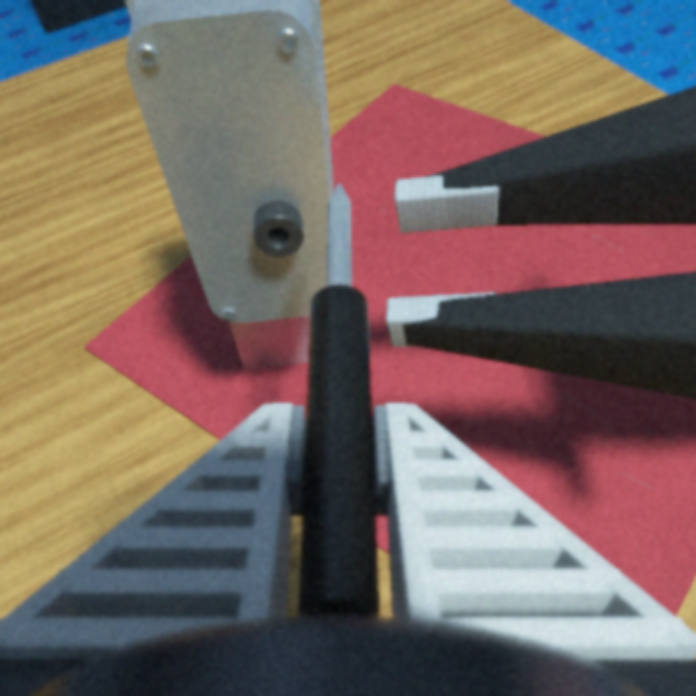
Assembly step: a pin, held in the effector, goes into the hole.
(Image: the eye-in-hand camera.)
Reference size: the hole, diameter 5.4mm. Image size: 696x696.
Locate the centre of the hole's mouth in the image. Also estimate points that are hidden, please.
[278, 238]
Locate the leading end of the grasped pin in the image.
[339, 184]
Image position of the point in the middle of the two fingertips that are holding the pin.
[339, 424]
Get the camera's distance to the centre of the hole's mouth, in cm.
16.8 cm
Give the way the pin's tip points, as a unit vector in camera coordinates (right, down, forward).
[0.00, -0.85, 0.53]
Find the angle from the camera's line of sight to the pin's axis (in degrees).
31°
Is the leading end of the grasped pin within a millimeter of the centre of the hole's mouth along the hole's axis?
No
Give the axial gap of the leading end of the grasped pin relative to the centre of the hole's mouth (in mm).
11.3 mm
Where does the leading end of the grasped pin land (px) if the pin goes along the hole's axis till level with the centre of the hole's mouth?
[335, 154]
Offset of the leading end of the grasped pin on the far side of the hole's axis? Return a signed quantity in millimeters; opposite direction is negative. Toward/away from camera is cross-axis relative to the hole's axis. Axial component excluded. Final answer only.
-22.3
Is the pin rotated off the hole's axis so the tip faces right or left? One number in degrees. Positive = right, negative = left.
5
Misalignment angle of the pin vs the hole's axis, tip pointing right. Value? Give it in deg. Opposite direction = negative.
5
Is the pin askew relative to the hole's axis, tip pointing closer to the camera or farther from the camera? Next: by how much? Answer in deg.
Farther, 4°
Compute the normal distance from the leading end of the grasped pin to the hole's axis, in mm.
27.5 mm
